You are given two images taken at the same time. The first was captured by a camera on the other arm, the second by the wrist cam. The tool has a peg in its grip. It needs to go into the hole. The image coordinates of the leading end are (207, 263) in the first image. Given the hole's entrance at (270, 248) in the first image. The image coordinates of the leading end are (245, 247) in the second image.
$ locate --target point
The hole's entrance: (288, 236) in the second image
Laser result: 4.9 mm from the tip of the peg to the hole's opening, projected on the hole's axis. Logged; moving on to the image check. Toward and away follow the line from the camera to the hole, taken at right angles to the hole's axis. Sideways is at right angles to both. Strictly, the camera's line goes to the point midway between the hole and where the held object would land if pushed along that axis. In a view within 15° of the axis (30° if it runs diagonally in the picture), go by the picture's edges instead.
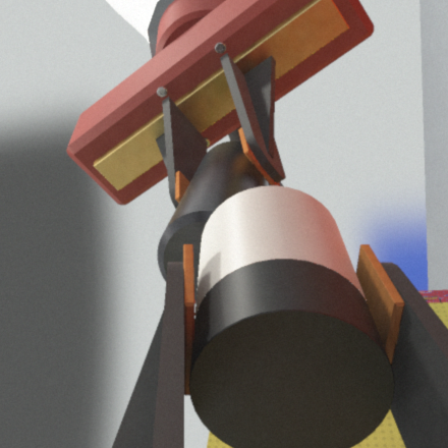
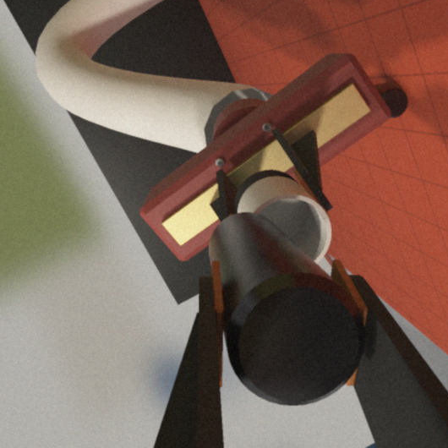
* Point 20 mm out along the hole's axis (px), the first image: (264, 207)
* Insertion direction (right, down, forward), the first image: [-0.08, 0.40, -0.91]
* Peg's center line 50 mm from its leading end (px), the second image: (272, 297)
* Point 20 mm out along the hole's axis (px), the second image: (301, 258)
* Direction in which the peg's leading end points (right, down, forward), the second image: [-0.03, -0.11, 0.99]
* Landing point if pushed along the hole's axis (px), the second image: (243, 242)
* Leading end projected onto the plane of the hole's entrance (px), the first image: (206, 275)

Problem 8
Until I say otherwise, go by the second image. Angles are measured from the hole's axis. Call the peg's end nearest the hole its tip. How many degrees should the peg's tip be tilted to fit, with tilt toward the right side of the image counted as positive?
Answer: 4°

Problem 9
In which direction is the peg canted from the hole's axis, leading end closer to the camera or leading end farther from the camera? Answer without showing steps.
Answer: Farther

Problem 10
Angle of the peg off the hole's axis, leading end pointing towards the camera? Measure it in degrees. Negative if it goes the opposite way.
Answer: -8

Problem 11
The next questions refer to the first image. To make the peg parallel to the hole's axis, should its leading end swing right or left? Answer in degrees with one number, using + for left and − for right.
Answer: -5

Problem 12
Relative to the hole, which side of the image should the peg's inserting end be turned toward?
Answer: Right
